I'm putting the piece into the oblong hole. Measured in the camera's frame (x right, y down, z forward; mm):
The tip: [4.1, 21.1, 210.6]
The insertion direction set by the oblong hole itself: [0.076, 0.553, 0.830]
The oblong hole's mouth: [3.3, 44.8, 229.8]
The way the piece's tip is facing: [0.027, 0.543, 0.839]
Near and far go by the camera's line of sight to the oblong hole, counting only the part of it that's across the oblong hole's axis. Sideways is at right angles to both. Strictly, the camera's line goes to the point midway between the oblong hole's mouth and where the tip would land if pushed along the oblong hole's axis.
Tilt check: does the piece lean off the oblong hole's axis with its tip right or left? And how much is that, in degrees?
Left, 3°
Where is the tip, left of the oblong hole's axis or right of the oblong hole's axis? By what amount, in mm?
Right, 4.1 mm
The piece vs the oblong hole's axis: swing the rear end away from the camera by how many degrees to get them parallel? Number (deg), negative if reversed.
1
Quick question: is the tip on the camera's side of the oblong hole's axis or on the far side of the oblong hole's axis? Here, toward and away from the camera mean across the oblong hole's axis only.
Far side
